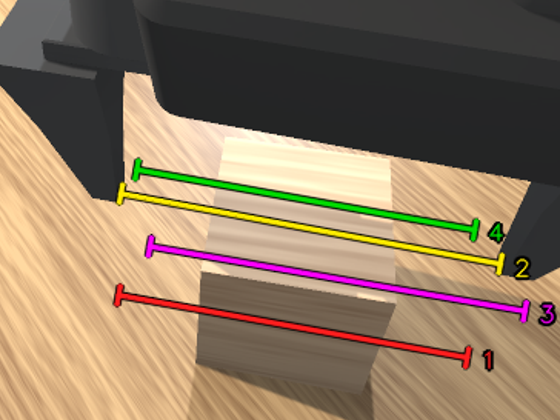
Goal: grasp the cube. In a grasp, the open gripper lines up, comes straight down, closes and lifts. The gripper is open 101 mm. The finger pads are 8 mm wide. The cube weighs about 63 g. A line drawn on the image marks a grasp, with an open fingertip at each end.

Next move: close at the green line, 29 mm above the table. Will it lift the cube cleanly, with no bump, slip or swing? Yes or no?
Yes
